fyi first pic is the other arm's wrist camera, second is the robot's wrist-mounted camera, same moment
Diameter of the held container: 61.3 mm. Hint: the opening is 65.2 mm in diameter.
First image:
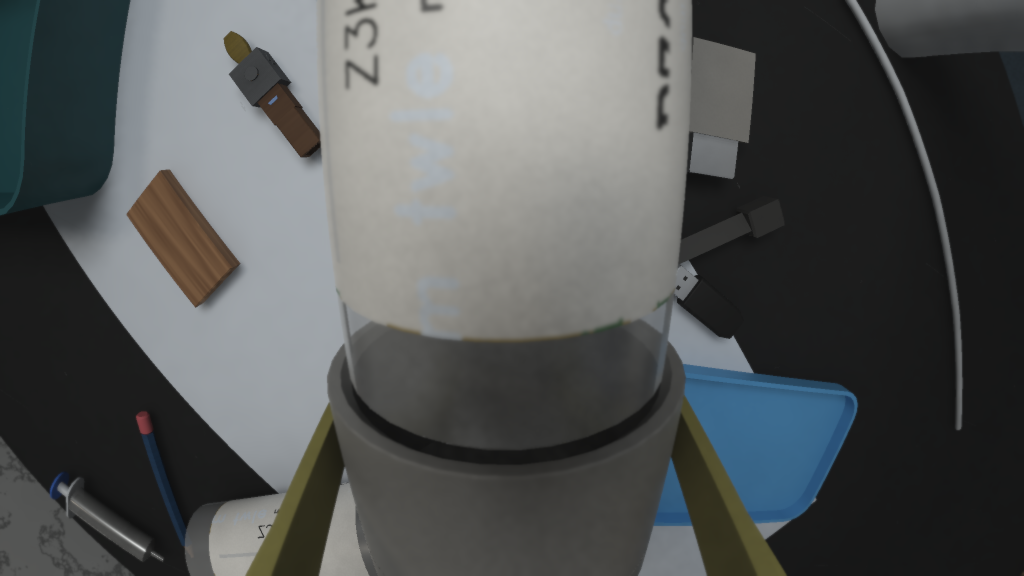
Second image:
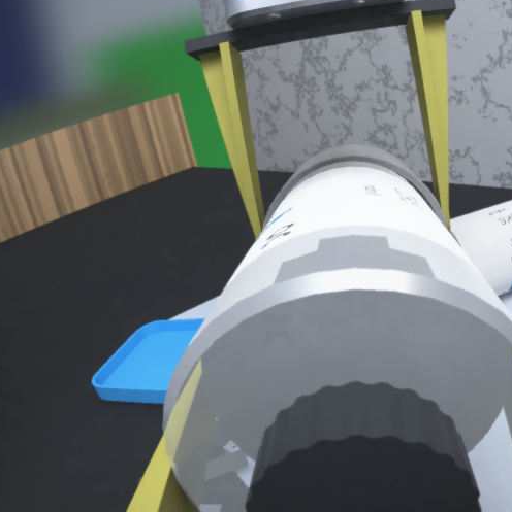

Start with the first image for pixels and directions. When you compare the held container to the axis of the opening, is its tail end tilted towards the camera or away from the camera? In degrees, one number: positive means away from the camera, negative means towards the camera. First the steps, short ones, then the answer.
If it were straight, the held container would be seen about 61° from end-on
It's seen about 61° from end-on
Its tail end leans 61 - 61 = 0°
Answer: 0
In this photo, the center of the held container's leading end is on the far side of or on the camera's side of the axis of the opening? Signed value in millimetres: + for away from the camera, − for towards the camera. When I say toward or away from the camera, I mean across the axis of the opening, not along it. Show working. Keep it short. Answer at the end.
The first image: leading end at (506, 356), opening at (505, 354)
The second image: leading end at (353, 240), opening at (355, 251)
Let g be the gap along the axis, d the offset away from the first image's camera, and s the offset to the right in the first image
s ≈ 0.1 mm
In the first image it looks -0.5 mm out along the axis: 0.87 g + 0.49 d = -0.5
In the second image it looks -4.3 mm out along the axis: 0.28 g + 0.95 d + 0.1 s = -4.3
Solving: g = 2.4 mm, d = -5.2 mm
Answer: -5.2
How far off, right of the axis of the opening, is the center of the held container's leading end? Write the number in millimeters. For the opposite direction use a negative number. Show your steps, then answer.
Leading end at (506, 356), opening at (505, 354)
Gap along the axis ≈ 2.4 mm
Pushed straight in, it lands at (506, 366)
Its miss has a component of 0.5 px right
Scale that way ≈ 4.88 px/mm
Offset = 0.5 / 4.88 = 0.1 mm
Answer: 0.1
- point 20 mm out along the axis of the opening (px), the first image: (505, 263)
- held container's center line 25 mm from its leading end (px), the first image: (505, 233)
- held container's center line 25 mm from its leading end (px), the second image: (353, 259)
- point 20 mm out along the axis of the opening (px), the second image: (356, 267)
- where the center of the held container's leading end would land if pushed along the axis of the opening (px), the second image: (353, 238)
